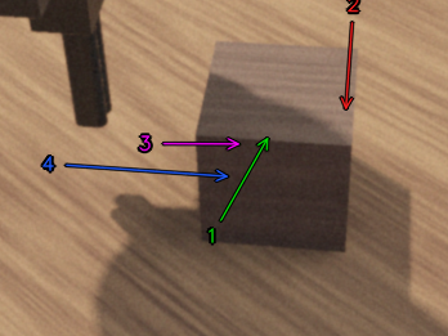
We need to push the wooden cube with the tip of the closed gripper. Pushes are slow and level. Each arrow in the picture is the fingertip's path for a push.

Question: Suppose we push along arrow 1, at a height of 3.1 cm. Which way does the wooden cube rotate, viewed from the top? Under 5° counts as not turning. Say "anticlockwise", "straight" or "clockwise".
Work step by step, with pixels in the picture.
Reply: The push goes from [220, 220] to [267, 138].
In the picture, it goes mostly up.
The center of mass is at [279, 145]. Projected to the push's height, it's at [279, 114].
The push's line passes through the center of mass.
Pushing up, through the center of mass, slides it with almost no turn.
Answer: straight
